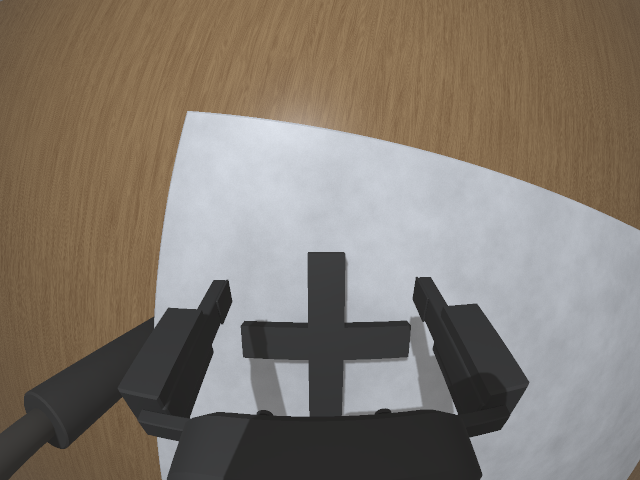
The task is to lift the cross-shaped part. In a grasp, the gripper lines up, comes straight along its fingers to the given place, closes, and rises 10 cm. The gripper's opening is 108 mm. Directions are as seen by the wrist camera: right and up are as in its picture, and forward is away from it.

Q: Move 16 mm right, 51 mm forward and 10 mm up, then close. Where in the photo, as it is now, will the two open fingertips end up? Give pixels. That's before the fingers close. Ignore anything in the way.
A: (270, 267) and (414, 264)

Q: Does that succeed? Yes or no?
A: Yes

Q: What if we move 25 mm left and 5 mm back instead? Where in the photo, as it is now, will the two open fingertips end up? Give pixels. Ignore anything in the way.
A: (188, 290) and (374, 290)

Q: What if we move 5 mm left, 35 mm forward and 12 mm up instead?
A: (237, 265) and (391, 263)
